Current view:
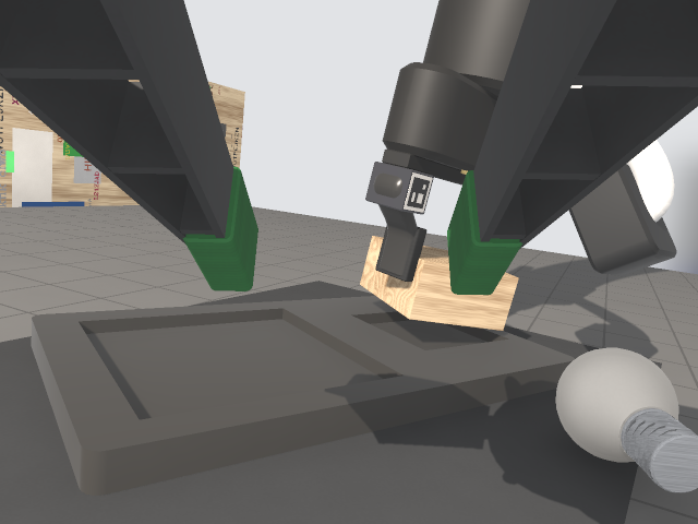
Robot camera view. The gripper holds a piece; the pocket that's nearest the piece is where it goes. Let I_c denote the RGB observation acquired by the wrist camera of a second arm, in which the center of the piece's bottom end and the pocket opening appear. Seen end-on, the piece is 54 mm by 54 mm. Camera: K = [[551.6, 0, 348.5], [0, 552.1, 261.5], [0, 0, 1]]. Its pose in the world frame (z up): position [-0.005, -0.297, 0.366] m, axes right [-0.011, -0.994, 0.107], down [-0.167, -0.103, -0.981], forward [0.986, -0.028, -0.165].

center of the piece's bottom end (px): (428, 306)
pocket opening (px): (428, 326)
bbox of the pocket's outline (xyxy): [351, 308, 509, 350]
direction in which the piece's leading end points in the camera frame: [-0.24, 0.96, 0.16]
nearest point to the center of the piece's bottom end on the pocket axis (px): (430, 310)
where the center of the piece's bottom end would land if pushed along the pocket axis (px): (426, 322)
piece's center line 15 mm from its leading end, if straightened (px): (432, 278)
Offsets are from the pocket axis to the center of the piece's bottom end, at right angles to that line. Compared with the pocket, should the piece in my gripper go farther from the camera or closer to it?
It should go closer to the camera.
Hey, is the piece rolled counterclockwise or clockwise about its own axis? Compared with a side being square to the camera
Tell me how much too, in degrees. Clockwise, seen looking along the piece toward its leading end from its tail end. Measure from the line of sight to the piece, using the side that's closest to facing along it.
35° counterclockwise
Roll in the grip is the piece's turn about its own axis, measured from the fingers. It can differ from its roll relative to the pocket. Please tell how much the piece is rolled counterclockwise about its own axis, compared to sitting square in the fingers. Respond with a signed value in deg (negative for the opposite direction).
-26
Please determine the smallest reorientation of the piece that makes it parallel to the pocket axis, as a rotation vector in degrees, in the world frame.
[-8, 0, 0]
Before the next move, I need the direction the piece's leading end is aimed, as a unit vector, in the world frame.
[0.00, 0.13, -0.99]
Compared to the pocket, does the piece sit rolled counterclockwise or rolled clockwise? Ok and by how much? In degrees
11° clockwise
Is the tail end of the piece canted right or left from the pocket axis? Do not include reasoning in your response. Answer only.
right
